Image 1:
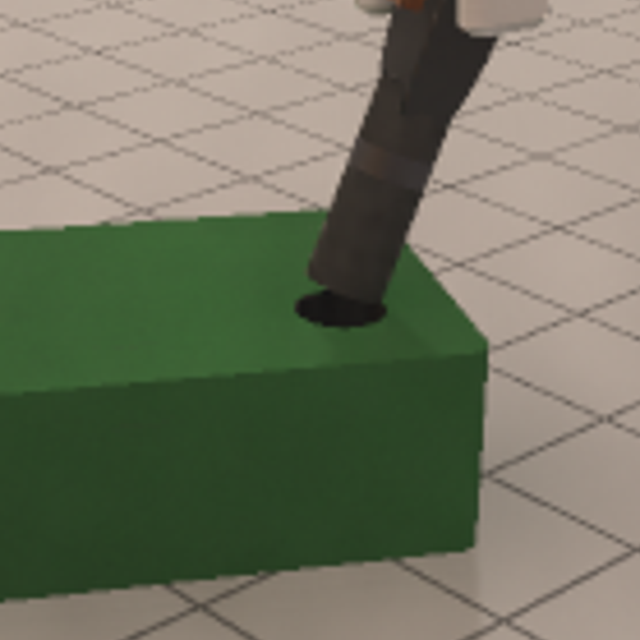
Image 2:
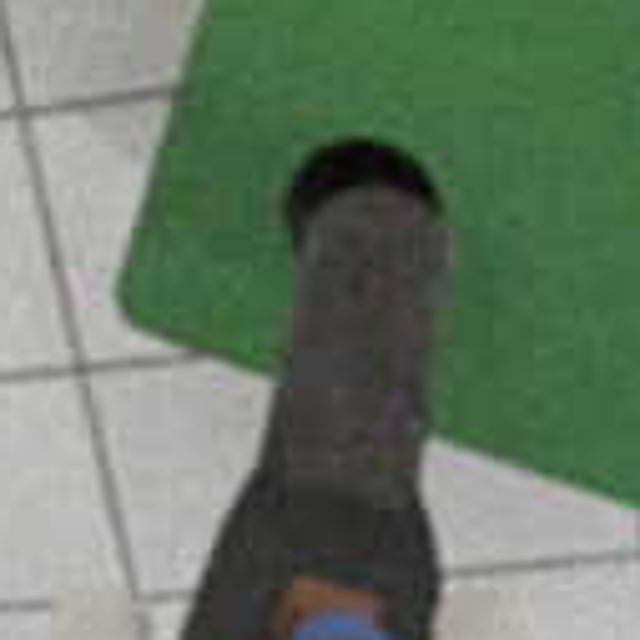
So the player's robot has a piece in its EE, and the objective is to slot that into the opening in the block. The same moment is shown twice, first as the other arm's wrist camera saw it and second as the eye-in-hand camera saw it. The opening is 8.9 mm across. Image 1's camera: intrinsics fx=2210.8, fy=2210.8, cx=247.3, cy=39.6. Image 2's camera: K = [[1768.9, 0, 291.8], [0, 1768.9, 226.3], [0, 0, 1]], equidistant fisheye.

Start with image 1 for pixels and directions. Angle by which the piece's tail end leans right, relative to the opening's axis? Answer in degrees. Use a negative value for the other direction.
18
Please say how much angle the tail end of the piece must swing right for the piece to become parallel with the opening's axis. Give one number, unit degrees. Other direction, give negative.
-18
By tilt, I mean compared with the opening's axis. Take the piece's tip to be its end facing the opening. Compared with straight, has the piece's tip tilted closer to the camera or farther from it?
Closer to the camera.
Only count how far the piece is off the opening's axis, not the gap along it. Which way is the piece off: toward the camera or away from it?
Away from the camera, 1.7 mm.
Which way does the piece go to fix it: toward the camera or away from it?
Toward the camera, 1.7 mm.
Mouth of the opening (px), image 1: (340, 308)
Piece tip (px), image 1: (343, 287)
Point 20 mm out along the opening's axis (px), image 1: (348, 122)
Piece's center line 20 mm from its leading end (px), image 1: (413, 105)
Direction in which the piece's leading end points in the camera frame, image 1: [-0.35, 0.93, 0.11]
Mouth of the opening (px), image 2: (362, 213)
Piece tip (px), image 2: (380, 242)
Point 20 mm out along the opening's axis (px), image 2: (319, 349)
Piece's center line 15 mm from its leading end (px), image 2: (345, 434)
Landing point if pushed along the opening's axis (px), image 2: (383, 233)
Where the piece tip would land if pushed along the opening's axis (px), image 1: (342, 302)
